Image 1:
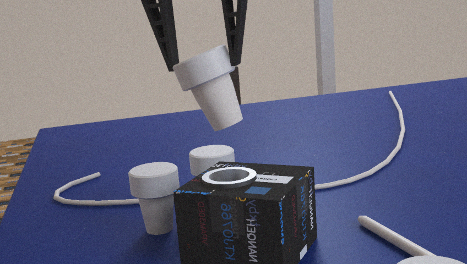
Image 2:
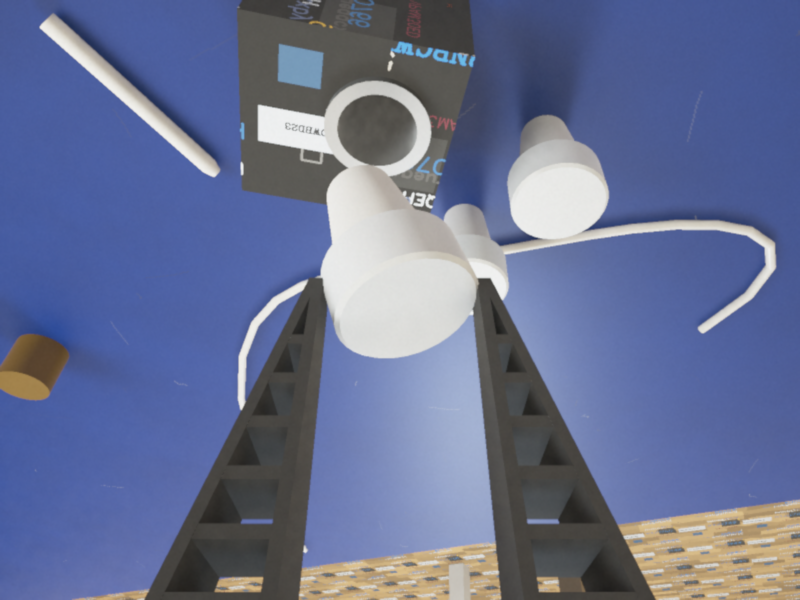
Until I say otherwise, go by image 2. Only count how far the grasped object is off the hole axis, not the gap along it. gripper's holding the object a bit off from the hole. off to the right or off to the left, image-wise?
to the left
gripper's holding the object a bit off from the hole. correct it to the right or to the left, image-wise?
to the right
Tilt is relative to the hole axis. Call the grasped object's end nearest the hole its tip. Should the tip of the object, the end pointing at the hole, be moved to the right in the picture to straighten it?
Yes
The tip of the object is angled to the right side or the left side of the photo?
It is angled to the left side.
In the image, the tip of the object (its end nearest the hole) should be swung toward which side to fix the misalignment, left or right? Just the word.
right
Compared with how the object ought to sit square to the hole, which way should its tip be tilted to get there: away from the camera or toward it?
Toward it
